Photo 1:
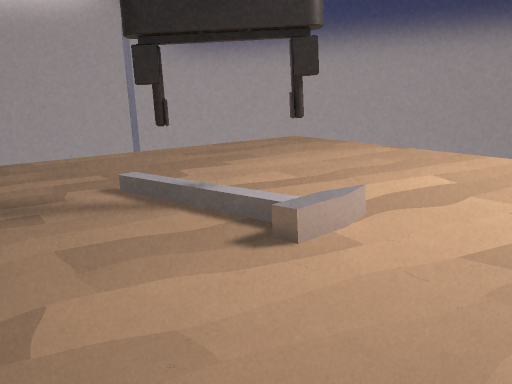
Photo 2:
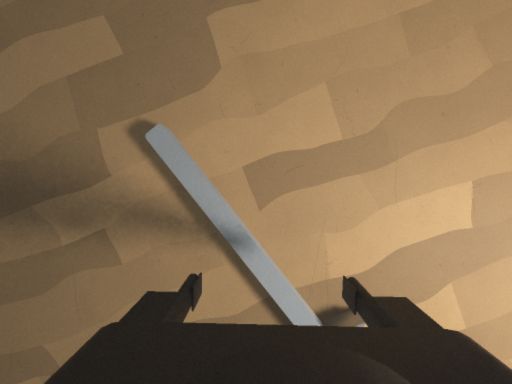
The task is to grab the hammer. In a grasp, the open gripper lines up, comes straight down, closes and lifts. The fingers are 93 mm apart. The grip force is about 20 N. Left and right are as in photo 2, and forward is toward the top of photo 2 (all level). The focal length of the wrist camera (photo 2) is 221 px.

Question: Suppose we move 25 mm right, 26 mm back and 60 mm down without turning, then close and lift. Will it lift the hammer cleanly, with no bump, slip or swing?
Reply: Yes

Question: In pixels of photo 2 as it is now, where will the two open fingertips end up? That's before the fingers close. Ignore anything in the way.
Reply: [244, 278] and [343, 280]
